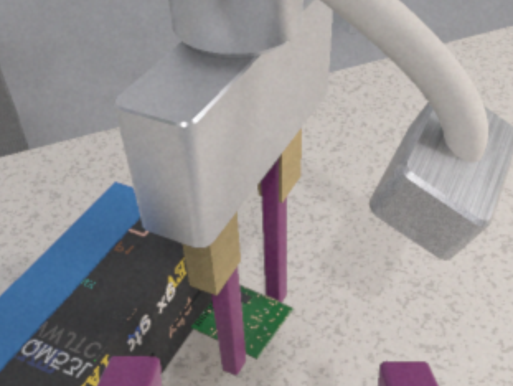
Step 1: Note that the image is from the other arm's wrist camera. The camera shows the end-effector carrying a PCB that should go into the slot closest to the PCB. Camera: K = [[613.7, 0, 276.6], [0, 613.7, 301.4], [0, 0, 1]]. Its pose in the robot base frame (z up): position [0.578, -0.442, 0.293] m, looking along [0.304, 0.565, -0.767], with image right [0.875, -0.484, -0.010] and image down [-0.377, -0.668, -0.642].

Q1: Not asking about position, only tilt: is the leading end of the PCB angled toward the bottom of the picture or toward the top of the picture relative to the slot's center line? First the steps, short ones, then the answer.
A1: Leading end at [211, 303]
30 mm back along its center line: [256, 324]
If it were straight, that would be at [258, 321]
The difference has a component of 3.6 px toward the bottom of the picture
At about 1.83 px/mm, that's 3.6 / 1.83 = 2.0 mm
Its rear end leans asin(2.0 / 30) = 4° that way, so its leading end points toward the top of the picture
Answer: up
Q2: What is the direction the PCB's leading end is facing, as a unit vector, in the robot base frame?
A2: [-0.51, 0.86, 0.00]
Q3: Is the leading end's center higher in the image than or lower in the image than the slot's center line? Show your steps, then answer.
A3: Leading end at [211, 303], slot at [191, 302]
Gap along the axis ≈ 11.0 mm
Pushed straight in, it lands at [194, 297]
Its miss has a component of 6.1 px toward the top of the picture
Scale that way ≈ 1.77 px/mm
Offset = 6.1 / 1.77 = 3.4 mm
Answer: higher
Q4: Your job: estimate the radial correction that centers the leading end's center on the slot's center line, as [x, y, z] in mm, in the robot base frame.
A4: [-2.7, -2.0, -1.2]
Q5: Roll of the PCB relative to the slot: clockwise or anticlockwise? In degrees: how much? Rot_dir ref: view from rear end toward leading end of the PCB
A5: 0 deg
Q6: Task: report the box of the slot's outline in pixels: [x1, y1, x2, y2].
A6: [171, 275, 209, 331]
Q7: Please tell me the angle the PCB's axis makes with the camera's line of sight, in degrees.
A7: 65 deg
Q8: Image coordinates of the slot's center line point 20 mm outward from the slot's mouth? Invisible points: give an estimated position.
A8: [222, 314]
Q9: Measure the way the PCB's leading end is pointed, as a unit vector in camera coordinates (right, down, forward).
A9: [-0.87, -0.38, 0.33]
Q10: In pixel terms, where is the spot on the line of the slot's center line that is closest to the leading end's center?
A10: [208, 309]
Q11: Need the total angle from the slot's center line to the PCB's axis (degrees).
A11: 4 deg
